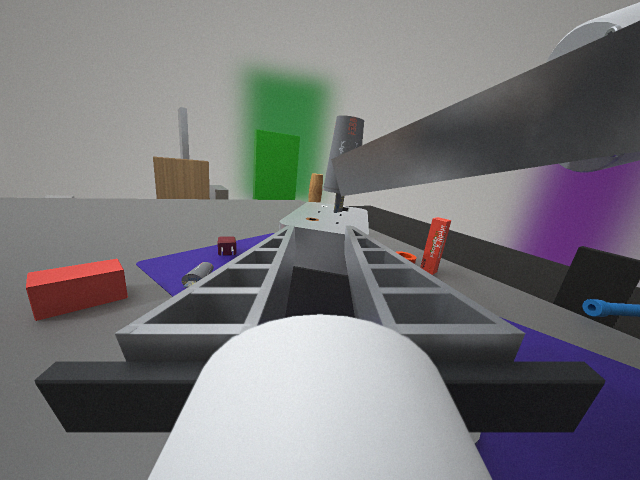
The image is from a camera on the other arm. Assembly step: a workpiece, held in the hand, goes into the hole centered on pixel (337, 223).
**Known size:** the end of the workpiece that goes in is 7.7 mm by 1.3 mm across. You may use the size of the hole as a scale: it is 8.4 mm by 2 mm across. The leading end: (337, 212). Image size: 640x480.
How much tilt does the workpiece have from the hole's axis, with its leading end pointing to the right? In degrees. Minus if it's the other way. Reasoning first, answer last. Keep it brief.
Leading end at (337, 212)
30 mm back along its center line: (345, 153)
If it were straight, that would be at (345, 153)
The difference has a component of 0.2 px to the right
At about 1.99 px/mm, that's 0.2 / 1.99 = 0.1 mm
Its top leans asin(0.1 / 30) = 0° that way
Final answer: 0

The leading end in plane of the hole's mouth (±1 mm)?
no

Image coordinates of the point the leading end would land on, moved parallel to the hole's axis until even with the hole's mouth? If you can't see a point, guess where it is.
(332, 251)
